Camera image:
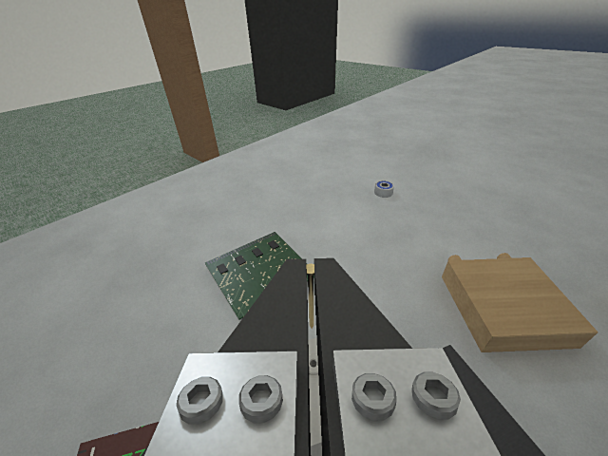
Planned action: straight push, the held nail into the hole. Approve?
Yes. It's lined up and straight, so push it straight in.
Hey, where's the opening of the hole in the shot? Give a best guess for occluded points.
[313, 363]
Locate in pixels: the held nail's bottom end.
[311, 328]
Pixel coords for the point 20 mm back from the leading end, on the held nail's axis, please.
[311, 297]
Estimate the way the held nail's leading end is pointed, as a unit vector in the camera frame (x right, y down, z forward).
[0.03, 0.78, 0.63]
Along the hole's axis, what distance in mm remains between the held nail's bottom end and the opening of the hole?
28 mm
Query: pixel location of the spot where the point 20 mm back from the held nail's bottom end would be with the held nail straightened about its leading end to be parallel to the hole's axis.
[311, 297]
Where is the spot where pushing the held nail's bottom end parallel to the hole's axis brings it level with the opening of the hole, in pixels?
[312, 363]
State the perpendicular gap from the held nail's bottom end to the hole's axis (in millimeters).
0
